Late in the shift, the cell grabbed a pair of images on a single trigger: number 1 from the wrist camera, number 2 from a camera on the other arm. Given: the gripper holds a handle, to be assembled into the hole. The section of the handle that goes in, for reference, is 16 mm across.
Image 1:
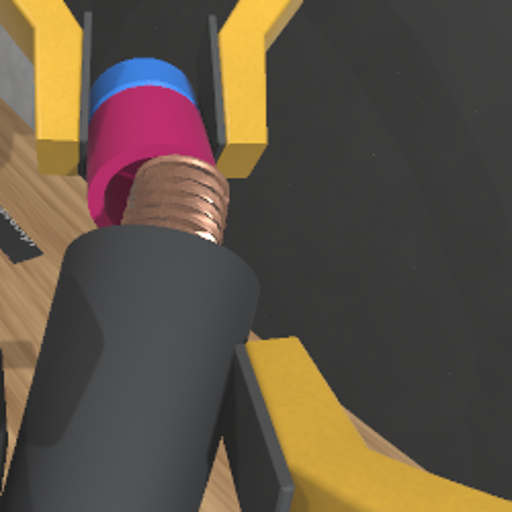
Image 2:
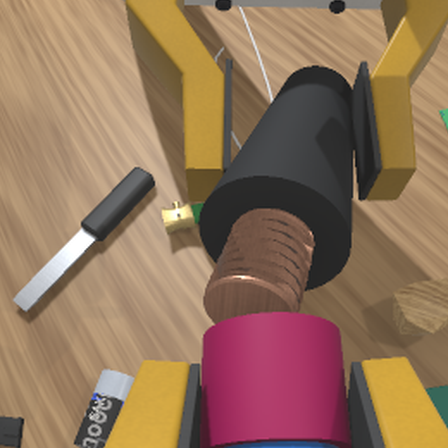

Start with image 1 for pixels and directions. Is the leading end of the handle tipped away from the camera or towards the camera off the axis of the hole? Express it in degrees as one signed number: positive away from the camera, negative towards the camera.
-13
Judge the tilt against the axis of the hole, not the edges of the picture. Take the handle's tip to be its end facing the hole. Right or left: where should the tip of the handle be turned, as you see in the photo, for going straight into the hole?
left
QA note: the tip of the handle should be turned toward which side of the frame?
Left
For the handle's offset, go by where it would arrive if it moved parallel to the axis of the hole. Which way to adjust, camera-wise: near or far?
Far.
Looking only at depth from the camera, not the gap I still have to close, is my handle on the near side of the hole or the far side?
It's on the near side.
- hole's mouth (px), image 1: [154, 198]
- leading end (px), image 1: [182, 184]
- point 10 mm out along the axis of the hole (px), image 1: [160, 236]
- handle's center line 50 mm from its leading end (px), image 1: [106, 479]
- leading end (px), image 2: [248, 312]
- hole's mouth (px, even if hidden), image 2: [271, 339]
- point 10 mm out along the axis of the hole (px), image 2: [269, 288]
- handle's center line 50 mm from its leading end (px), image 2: [301, 151]
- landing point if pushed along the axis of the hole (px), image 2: [248, 328]
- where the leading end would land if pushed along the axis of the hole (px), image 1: [180, 174]
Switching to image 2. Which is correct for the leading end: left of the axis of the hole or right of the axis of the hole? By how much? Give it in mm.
left, 3.7 mm
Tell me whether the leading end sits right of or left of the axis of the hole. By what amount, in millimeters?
left, 3.7 mm
